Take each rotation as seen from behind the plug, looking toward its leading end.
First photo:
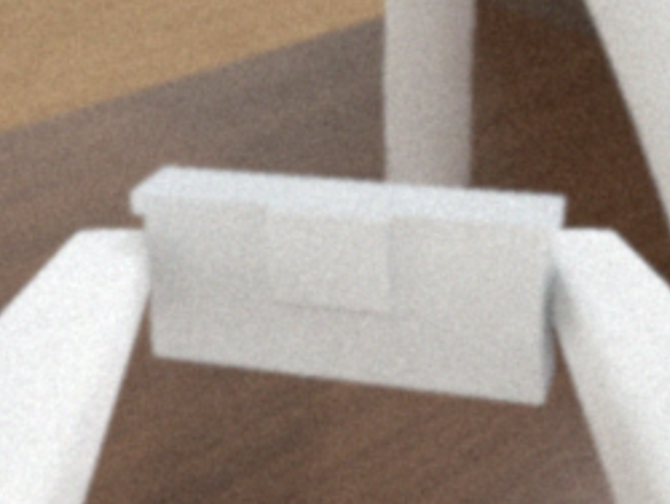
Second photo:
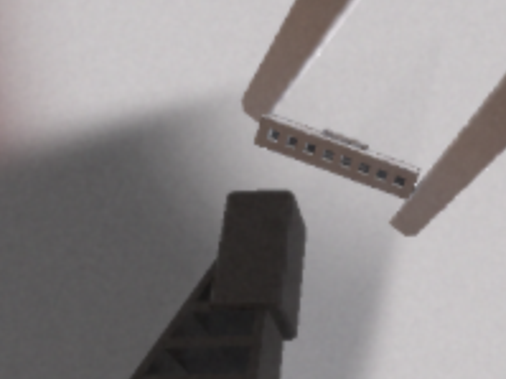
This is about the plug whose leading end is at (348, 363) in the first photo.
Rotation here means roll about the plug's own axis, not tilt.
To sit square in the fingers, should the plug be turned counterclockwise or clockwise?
Counterclockwise
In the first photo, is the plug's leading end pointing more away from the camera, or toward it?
Away
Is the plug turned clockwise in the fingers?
Yes
